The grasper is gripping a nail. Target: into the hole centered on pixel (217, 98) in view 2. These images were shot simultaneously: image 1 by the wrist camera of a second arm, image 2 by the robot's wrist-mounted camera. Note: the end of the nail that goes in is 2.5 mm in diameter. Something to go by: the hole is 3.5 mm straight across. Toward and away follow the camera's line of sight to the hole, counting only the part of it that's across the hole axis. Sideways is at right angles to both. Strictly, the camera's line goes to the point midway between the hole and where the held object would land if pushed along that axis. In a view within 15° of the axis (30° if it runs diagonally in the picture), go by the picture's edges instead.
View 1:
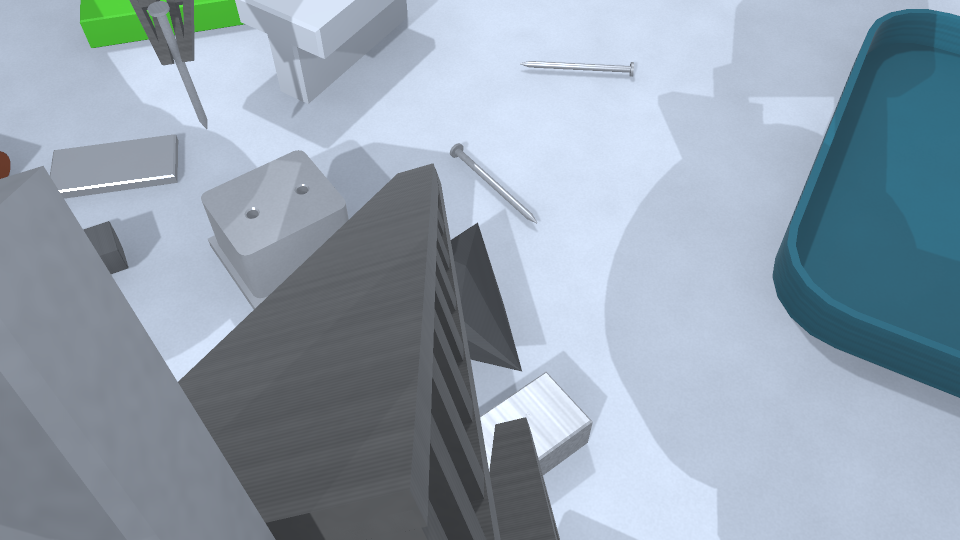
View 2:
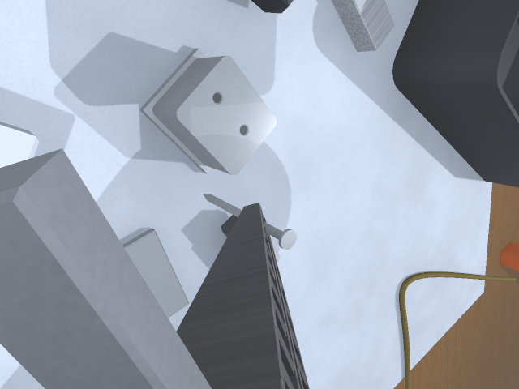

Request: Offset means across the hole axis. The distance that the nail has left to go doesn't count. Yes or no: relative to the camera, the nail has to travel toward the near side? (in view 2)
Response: No
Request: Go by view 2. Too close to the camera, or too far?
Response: Too close.
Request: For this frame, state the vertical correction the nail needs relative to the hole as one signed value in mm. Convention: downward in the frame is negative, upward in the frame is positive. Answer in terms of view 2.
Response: +34.0 mm
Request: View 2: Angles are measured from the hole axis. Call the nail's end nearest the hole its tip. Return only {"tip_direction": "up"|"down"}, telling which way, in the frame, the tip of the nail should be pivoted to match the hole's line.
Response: {"tip_direction": "down"}
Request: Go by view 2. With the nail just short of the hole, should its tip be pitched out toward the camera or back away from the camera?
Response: Back away from the camera
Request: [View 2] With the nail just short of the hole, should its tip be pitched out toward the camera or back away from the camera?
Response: Back away from the camera
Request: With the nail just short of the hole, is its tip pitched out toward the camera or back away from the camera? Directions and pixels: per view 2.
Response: Out toward the camera
